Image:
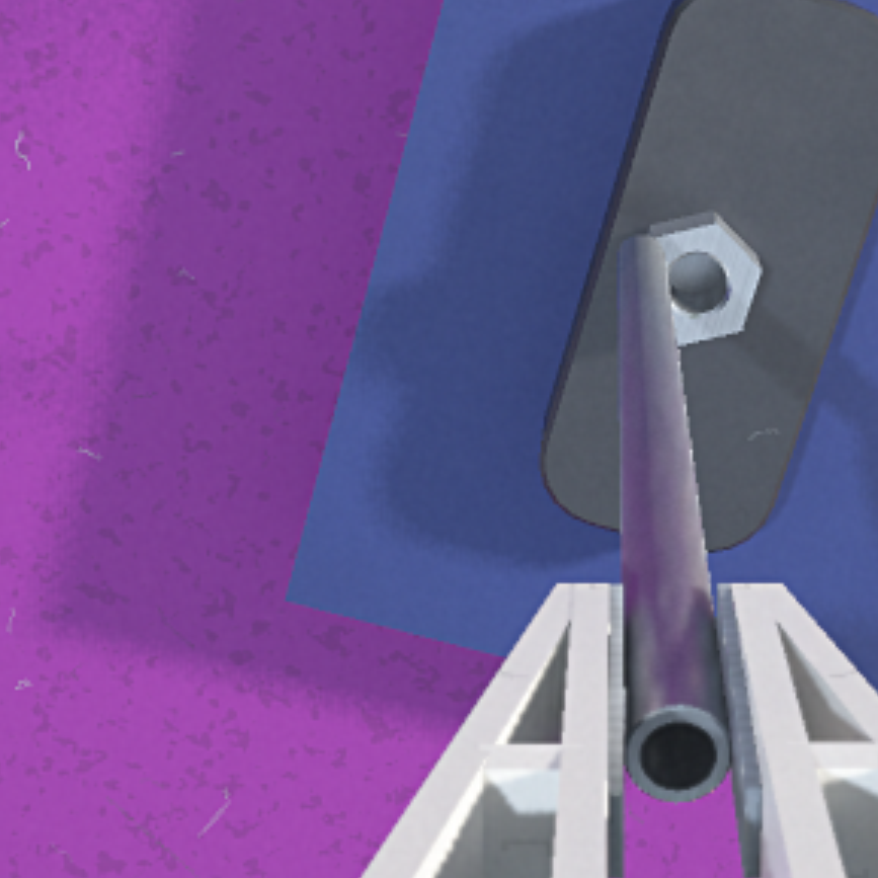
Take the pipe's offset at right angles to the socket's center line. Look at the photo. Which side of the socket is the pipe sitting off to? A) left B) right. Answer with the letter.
A
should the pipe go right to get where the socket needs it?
yes
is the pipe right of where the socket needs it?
no
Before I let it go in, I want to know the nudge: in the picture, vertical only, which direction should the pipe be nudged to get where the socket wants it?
Down
